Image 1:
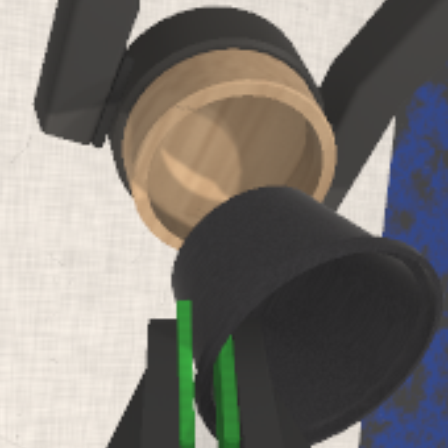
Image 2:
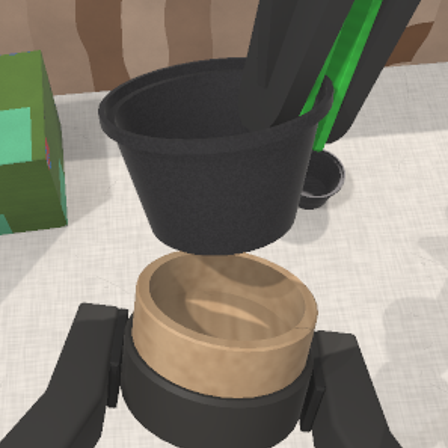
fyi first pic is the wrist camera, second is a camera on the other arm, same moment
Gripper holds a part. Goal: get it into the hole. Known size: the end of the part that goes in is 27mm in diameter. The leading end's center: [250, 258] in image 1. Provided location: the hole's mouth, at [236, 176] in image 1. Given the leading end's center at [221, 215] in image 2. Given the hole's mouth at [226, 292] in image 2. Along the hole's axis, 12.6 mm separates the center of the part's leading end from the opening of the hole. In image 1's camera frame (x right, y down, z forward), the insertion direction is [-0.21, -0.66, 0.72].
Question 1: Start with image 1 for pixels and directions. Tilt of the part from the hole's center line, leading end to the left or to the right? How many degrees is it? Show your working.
Leading end at [250, 258]
20 mm back along its center line: [312, 340]
If it were straight, that would be at [284, 345]
The difference has a component of 28.2 px to the right
At about 7.03 px/mm, that's 28.2 / 7.03 = 4.0 mm
Its rear end leans asin(4.0 / 20) = 12° that way, so its leading end points to the left
So: 12° left

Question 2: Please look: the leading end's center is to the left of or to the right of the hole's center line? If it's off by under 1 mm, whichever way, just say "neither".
Left

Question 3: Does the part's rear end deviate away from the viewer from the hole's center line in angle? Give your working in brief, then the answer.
If it were straight, the part would be seen about 41° from end-on
It's seen about 47° from end-on
Its rear end leans 47 - 41 = 6° away from the viewer, so its leading end points toward the viewer
So: Yes

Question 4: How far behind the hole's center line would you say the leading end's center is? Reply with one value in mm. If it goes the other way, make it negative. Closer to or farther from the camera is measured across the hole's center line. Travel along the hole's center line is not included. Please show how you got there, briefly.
Image 1: leading end at [250, 258], hole at [236, 176]
Image 2: leading end at [221, 215], hole at [226, 292]
Let g be the gap along the axis, d the offset away from image 1's camera, and s the offset to the right in image 1
s ≈ -2.8 mm
In image 1 it looks 12.6 mm out along the axis: 0.59 g + 0.8 d + 0.01 s = 12.6
In image 2 it looks 13.9 mm out along the axis: 0.84 g + 0.34 d - 0.42 s = 13.9
Solving: g = 12.5 mm, d = 6.6 mm
So: 6.6
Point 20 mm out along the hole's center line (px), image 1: [267, 252]
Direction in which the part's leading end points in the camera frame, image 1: [-0.42, -0.63, 0.66]
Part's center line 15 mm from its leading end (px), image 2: [216, 141]
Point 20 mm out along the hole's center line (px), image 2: [243, 195]
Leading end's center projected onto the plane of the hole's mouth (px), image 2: [212, 272]
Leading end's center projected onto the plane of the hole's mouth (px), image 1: [232, 212]
